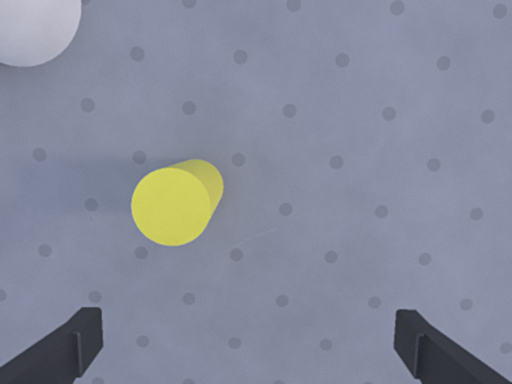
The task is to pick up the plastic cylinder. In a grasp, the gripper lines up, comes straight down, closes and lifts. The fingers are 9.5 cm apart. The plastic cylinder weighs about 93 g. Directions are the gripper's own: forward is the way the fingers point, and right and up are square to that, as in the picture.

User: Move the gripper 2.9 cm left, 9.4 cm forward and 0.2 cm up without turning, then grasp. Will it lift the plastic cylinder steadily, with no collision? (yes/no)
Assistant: no

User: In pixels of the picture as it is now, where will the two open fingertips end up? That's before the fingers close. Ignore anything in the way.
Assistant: (118, 241) and (281, 243)

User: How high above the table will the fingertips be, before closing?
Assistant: 5.9 cm
